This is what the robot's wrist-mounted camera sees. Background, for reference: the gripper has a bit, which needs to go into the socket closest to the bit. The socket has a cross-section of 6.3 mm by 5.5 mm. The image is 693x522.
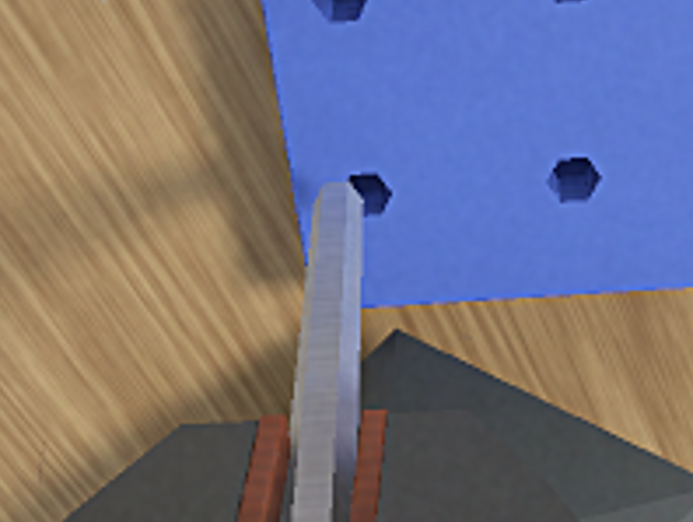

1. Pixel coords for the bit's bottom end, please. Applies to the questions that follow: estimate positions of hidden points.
(338, 201)
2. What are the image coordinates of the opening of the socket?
(365, 195)
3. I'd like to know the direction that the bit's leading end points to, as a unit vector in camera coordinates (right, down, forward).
[0.00, -0.56, 0.83]
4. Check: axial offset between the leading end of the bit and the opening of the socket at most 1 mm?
no
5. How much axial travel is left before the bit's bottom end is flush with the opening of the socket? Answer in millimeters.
6 mm
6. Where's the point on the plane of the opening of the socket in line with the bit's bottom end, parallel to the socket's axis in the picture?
(343, 175)
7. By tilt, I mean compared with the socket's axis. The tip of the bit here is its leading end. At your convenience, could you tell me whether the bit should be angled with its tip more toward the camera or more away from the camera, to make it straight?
Toward
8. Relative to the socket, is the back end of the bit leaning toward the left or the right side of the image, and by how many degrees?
Toward the right side, 3 degrees
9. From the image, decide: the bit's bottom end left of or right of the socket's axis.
left
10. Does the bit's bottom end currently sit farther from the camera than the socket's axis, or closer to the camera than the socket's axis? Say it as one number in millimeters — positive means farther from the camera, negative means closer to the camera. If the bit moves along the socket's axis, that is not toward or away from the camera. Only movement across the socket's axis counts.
-2
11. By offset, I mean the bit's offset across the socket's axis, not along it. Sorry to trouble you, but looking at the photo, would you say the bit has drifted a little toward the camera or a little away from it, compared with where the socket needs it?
toward
